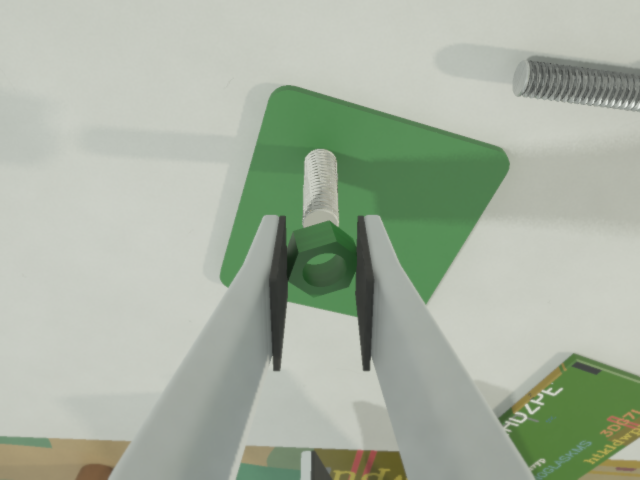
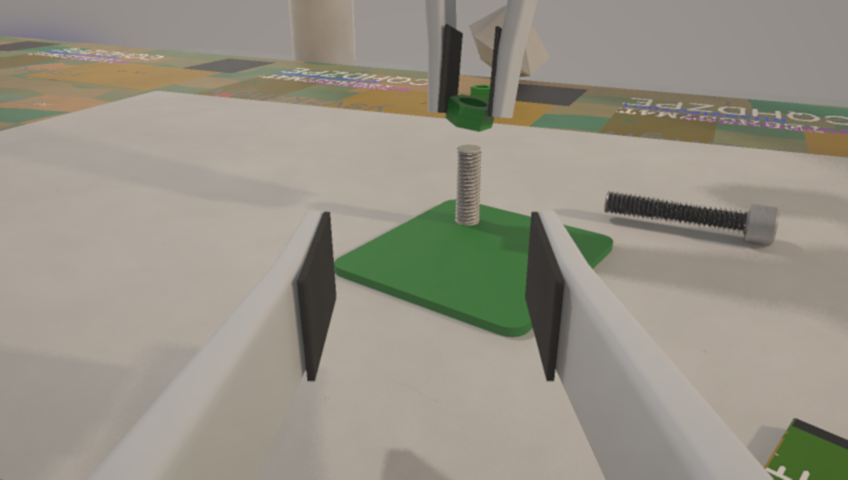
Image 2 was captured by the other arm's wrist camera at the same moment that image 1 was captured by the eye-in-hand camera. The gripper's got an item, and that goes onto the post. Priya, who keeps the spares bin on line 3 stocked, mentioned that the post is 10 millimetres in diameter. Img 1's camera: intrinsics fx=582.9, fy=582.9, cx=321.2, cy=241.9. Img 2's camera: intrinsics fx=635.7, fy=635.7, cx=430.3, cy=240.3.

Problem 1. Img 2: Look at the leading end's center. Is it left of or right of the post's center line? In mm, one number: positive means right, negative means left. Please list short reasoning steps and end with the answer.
Leading end at [468, 123], post at [469, 147]
Gap along the axis ≈ 9.7 mm
Pushed straight on, it lands at [467, 147]
Its miss has a component of 1.7 px left
Scale that way ≈ 2.56 px/mm
Offset = 1.7 / 2.56 = 0.7 mm
Answer: -0.7
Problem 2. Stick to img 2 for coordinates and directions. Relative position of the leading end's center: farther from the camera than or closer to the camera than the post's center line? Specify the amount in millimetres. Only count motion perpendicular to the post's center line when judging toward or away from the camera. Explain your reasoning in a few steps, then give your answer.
Img 2: leading end at [468, 123], post at [469, 147]
Img 1: leading end at [317, 248], post at [320, 224]
Let g be the gap along the axis, d the offset away from img 2's camera, and s the offset to the right in img 2
s ≈ -0.7 mm
In img 2 it looks 9.3 mm out along the axis: 0.96 g + 0.28 d = 9.3
In img 1 it looks 5.9 mm out along the axis: 0.62 g - 0.76 d - 0.19 s = 5.9
Solving: g = 9.6 mm, d = 0.3 mm
Answer: Farther, 0.3 mm
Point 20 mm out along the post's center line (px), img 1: [320, 276]
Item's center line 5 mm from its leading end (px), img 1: [321, 261]
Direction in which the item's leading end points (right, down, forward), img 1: [-0.20, -0.63, 0.75]
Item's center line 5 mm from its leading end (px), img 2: [471, 111]
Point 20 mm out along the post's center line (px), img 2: [470, 96]
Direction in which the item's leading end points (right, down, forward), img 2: [-0.19, 0.86, 0.47]
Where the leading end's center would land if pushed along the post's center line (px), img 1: [318, 224]
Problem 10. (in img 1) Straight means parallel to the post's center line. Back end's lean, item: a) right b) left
a
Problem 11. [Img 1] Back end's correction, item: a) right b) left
b
